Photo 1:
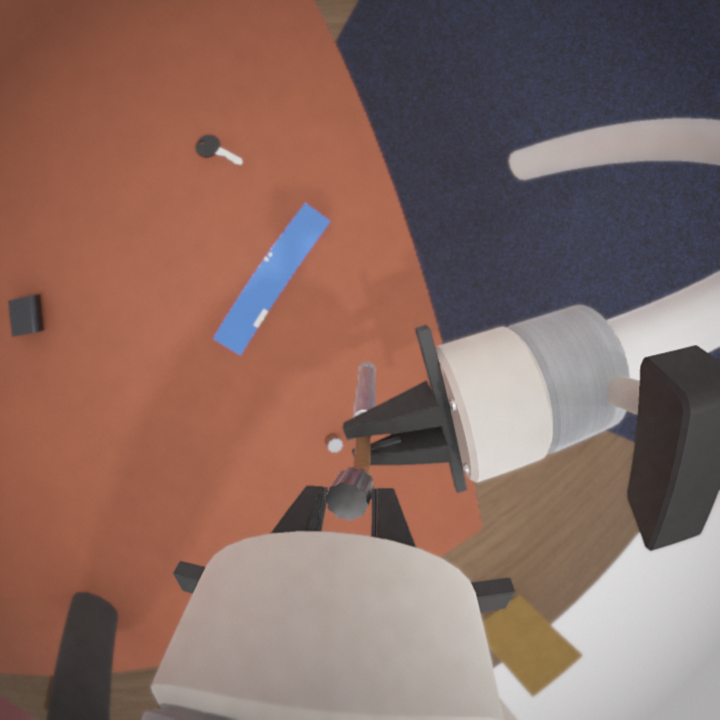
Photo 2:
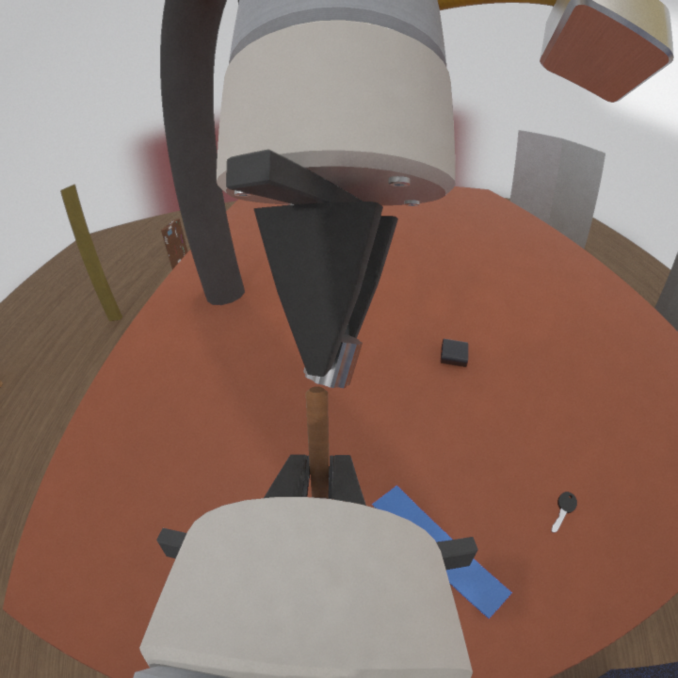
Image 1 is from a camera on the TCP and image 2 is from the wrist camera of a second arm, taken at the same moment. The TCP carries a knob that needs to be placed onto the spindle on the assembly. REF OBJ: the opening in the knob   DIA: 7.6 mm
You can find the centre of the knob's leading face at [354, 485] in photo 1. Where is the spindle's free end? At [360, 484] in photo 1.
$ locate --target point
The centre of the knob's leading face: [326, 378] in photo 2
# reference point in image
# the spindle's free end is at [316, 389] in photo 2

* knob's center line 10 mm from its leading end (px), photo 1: [349, 496]
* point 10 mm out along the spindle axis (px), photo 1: [359, 501]
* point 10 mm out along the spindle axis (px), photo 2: [315, 360]
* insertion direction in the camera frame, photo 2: [0.00, 0.96, 0.28]
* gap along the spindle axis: 4 mm
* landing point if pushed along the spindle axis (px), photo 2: [326, 388]
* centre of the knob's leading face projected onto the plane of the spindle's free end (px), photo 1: [355, 479]
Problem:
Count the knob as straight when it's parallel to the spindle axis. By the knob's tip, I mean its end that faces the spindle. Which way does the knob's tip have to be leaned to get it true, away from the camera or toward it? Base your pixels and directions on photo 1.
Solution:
Toward
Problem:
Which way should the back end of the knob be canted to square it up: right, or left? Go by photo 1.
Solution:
It should be canted right.
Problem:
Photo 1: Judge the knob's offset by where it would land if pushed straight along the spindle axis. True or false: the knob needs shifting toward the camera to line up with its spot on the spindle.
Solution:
False
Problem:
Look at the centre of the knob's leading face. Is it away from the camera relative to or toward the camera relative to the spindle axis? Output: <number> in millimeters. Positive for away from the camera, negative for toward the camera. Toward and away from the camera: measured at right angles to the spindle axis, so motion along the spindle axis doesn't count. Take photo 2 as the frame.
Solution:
1
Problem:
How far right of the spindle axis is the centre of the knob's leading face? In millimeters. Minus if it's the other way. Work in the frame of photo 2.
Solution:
3
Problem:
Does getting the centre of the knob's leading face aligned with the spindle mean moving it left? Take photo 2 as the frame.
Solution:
yes
